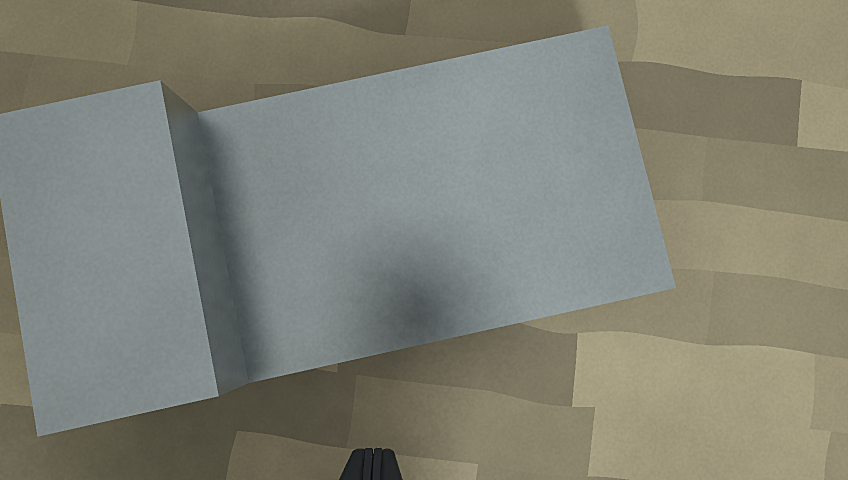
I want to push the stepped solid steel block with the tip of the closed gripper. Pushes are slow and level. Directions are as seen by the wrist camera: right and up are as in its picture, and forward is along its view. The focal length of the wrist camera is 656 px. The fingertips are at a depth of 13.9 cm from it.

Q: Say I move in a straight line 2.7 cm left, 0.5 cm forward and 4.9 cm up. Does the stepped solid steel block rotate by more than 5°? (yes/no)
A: yes
